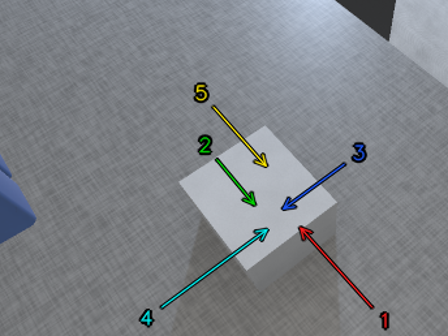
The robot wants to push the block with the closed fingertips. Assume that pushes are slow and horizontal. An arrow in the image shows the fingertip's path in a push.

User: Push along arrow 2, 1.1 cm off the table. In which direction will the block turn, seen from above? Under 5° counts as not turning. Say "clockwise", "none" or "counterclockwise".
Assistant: none
